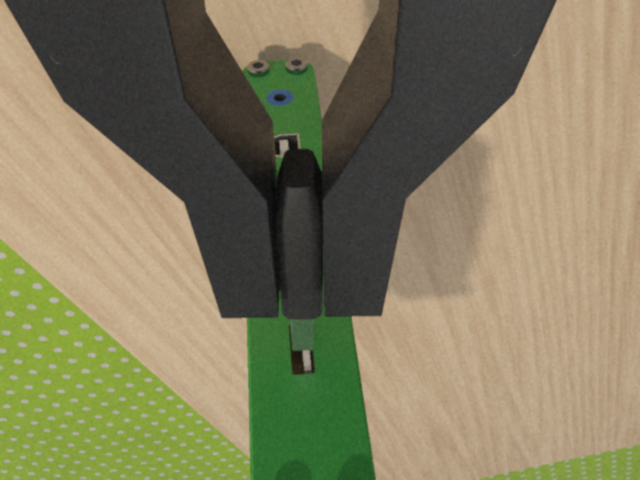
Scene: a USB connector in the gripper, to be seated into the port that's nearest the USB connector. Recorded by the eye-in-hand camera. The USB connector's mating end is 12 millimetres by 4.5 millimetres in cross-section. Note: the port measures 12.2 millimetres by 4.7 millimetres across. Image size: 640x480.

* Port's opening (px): (301, 348)
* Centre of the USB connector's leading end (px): (303, 326)
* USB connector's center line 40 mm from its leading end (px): (299, 180)
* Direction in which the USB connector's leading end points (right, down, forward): [0.00, 0.68, 0.73]
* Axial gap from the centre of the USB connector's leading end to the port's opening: 4.1 mm

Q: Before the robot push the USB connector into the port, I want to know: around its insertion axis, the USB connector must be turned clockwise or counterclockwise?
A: Counterclockwise

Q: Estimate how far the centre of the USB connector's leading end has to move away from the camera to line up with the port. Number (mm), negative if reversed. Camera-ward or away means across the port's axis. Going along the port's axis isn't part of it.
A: -2.6

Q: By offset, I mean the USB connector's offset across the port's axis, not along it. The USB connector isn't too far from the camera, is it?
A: Yes, it is.

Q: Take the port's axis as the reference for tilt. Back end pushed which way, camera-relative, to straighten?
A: Toward the camera.

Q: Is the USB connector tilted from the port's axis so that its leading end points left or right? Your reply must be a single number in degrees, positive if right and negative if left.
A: -1
